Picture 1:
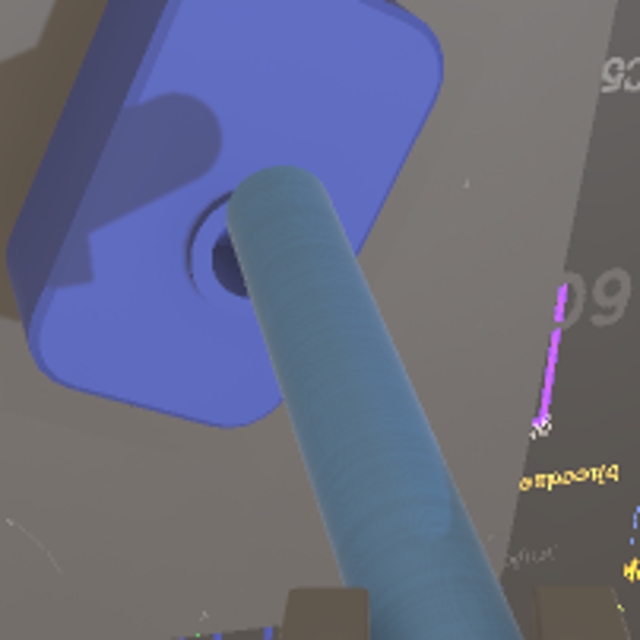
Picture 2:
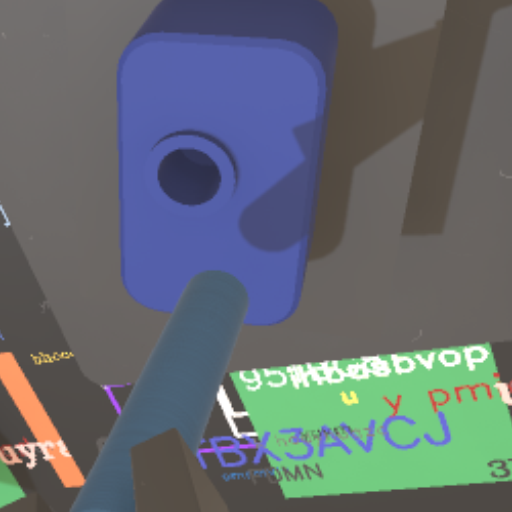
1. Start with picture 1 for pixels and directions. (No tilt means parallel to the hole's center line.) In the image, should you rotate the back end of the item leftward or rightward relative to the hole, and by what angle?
Rightward, 4.5°
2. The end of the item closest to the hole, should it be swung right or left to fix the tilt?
It should be swung left.
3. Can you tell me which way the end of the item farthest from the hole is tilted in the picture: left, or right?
Left
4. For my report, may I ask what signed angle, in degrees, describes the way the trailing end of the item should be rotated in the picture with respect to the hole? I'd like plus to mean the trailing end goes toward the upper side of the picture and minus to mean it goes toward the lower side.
+9.0°
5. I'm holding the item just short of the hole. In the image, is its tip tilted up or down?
Up
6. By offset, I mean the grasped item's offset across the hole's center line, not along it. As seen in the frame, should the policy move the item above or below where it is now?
Below
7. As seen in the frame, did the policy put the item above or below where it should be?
Above
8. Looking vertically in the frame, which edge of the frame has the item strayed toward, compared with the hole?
The top edge
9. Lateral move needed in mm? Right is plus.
4.0 mm
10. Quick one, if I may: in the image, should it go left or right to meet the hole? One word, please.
right
